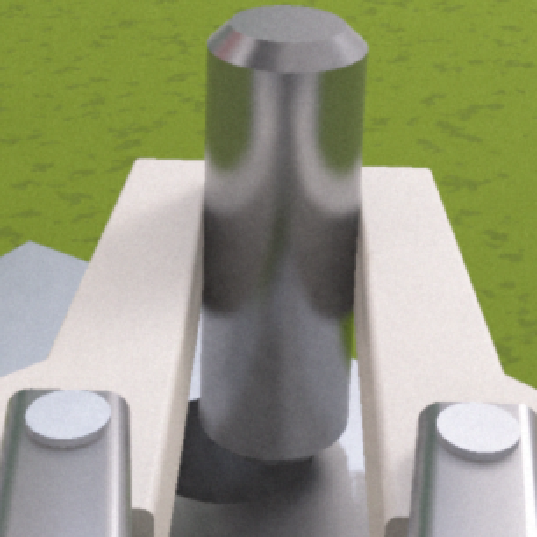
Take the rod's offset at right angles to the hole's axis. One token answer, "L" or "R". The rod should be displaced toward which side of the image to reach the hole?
L
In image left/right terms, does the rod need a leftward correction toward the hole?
Yes
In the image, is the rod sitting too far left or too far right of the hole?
Right
